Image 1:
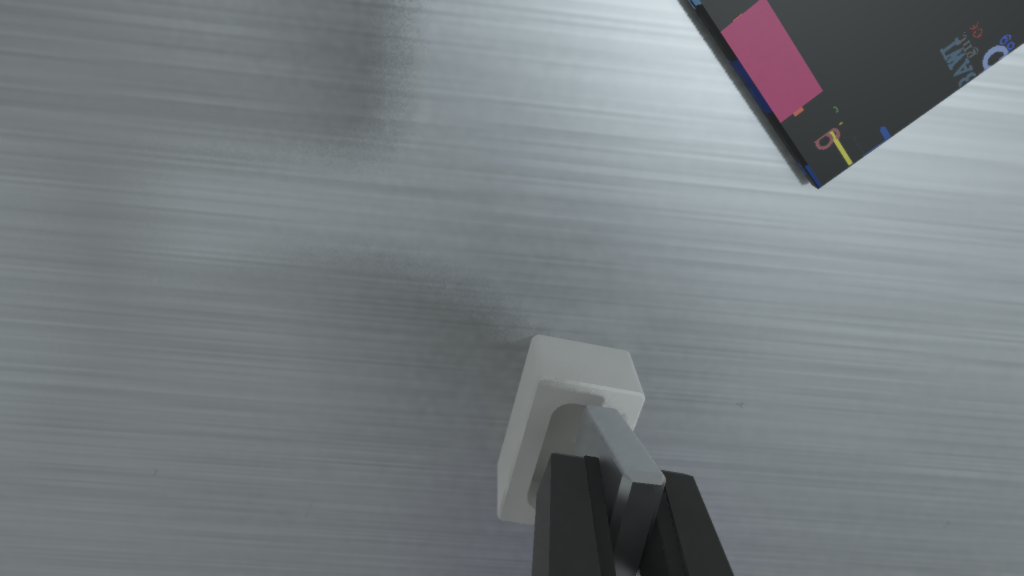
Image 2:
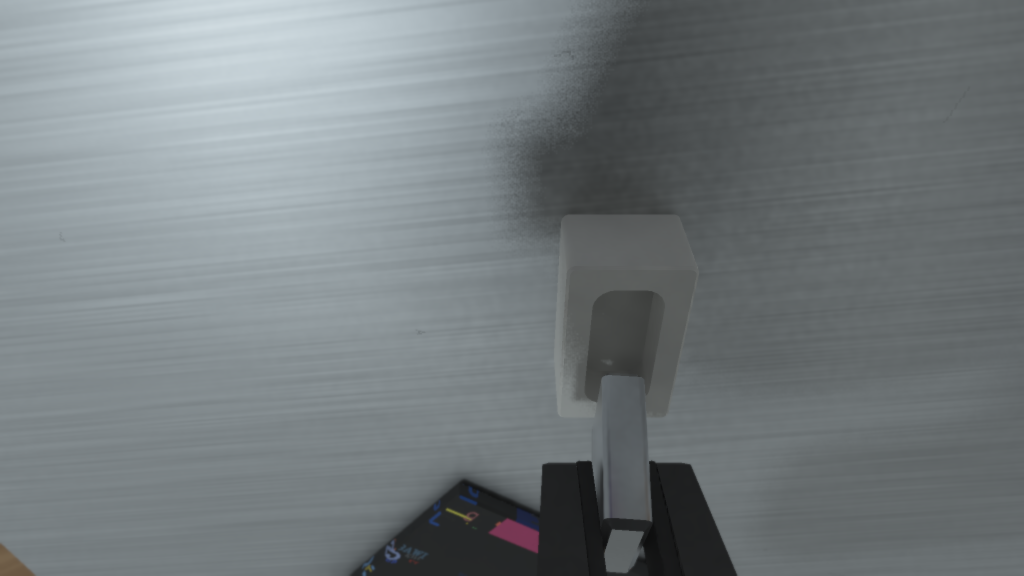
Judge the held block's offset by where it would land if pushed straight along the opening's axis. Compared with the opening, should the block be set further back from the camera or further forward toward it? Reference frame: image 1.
Further back

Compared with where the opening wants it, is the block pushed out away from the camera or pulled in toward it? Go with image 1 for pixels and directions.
Pulled in

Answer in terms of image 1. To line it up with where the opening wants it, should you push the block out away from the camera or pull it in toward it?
Push out

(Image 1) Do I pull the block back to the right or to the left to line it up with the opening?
left

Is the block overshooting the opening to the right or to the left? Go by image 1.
right

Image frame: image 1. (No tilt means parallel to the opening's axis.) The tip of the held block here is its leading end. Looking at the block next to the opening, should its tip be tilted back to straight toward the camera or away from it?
Its tip should be tilted back toward the camera.

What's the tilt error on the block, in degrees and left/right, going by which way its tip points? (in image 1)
8.9° left

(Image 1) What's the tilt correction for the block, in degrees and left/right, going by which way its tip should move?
8.9° right

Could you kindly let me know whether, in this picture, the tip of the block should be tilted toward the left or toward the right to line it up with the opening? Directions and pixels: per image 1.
The tip should be tilted toward the right.
